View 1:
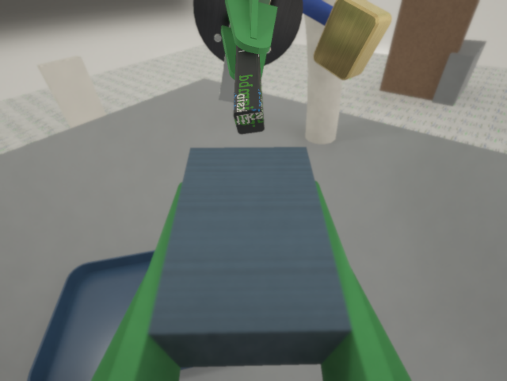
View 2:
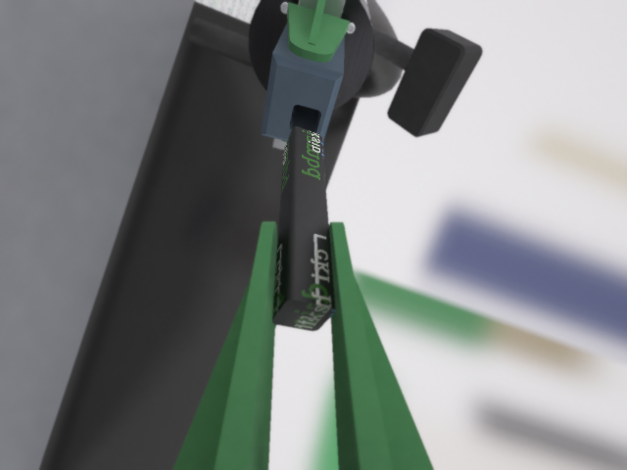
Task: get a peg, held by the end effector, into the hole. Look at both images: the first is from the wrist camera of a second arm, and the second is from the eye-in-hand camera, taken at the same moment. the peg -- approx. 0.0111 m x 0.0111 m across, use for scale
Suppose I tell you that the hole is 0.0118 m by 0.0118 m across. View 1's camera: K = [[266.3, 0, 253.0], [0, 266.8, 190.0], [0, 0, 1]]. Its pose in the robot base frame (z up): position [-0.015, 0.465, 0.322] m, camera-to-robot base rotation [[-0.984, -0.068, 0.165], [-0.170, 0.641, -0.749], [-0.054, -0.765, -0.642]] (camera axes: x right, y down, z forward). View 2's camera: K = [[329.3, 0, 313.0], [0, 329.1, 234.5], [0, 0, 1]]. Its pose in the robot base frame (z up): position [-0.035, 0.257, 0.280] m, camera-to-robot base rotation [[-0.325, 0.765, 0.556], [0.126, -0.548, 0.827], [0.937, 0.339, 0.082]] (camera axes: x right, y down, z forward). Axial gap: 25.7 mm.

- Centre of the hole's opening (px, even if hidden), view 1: [236, 167]
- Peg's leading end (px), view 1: [249, 122]
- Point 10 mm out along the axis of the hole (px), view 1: [237, 148]
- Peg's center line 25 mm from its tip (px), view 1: [248, 86]
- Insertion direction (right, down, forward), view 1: [0.02, 0.73, -0.68]
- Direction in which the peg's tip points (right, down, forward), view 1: [0.02, 0.79, -0.61]
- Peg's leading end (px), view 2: [302, 144]
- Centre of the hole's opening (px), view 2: [305, 120]
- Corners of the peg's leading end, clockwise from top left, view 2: [293, 125], [323, 136], [311, 161], [282, 151]
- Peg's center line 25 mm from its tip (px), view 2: [302, 189]
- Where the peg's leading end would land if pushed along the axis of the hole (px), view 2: [308, 111]
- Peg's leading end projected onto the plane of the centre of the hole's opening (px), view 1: [250, 165]

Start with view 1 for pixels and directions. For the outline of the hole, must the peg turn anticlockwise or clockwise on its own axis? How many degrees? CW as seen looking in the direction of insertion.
10° anticlockwise

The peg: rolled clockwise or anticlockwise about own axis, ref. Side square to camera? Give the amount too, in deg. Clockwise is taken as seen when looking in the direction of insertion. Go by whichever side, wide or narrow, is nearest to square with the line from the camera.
9° clockwise

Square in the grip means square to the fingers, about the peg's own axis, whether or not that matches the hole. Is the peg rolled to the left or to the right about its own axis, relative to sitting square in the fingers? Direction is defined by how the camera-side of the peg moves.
Left

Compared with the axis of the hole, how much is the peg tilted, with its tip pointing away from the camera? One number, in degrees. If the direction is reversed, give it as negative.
6

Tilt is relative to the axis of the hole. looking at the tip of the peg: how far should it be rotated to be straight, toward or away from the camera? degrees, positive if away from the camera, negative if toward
-6°

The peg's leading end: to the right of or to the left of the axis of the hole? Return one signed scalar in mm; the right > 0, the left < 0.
4.5

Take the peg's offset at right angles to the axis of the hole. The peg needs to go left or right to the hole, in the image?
Left

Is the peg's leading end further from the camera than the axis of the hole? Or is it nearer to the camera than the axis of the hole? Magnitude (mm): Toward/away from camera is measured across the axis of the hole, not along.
0.7 mm nearer
